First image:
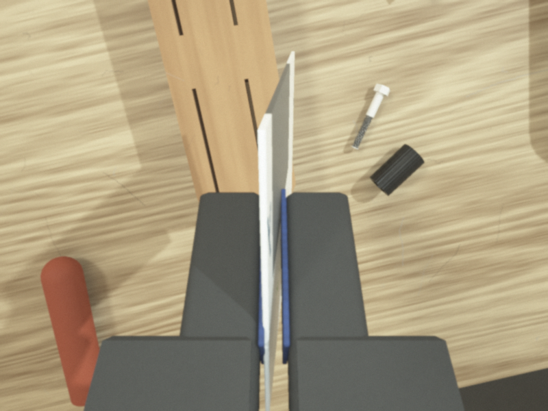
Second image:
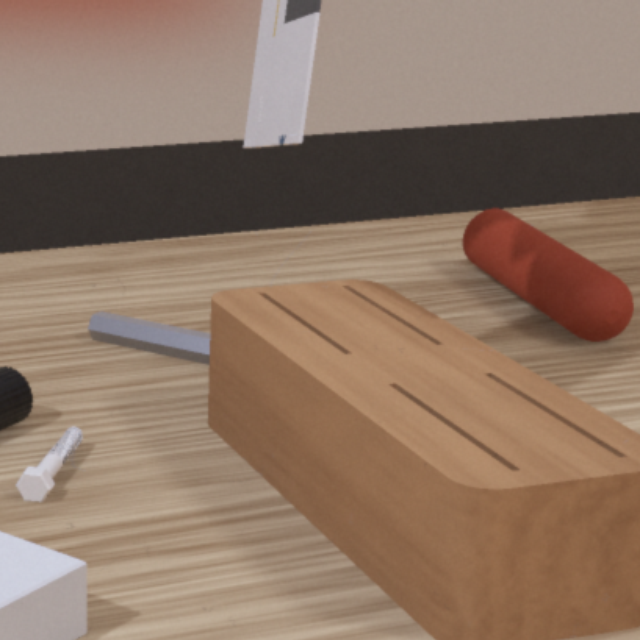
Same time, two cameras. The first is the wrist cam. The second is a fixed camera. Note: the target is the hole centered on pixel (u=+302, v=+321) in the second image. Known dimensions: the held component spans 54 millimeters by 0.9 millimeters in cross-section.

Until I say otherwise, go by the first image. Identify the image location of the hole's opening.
[257, 137]
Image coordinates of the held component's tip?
[291, 132]
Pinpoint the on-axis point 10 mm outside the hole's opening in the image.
[257, 140]
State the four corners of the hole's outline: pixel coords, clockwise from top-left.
[244, 80], [248, 79], [269, 190], [265, 191]
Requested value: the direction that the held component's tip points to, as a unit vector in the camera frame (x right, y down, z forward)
[0.09, -0.48, 0.87]
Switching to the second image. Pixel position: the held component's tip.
[270, 146]
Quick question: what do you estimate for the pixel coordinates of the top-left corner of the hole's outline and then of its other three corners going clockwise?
[258, 293], [264, 292], [351, 352], [344, 353]
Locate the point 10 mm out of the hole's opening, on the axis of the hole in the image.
[304, 283]
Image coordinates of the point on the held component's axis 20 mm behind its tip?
[282, 61]
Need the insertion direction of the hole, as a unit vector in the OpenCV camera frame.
[-0.01, 0.93, 0.38]
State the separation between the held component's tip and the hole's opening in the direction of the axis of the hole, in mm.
46.6
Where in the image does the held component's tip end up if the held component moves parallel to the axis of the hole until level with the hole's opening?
[263, 330]
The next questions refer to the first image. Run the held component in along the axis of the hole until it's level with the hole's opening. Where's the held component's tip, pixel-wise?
[281, 123]
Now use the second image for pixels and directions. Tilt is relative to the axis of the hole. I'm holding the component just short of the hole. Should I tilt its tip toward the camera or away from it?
Away from the camera.
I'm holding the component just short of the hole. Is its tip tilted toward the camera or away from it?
Toward the camera.
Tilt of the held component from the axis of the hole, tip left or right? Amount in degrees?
5° left
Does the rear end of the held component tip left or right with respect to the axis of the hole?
Right
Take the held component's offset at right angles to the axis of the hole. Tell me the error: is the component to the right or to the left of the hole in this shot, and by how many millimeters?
To the left, 9.8 millimeters
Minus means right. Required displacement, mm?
-9.8 mm
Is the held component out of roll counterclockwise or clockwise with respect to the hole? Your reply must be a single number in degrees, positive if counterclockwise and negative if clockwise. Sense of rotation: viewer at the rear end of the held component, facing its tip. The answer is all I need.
-10
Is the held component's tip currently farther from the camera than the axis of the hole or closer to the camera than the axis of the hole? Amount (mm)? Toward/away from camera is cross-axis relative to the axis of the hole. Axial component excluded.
9.2 mm closer
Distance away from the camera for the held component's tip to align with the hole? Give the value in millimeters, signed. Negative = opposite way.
9.2
